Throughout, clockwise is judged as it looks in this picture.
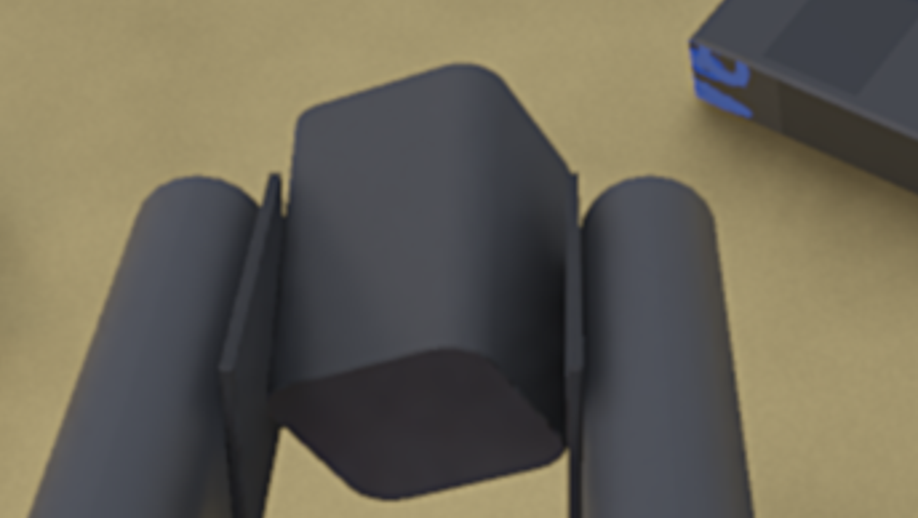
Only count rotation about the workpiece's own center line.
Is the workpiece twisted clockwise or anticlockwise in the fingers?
anticlockwise
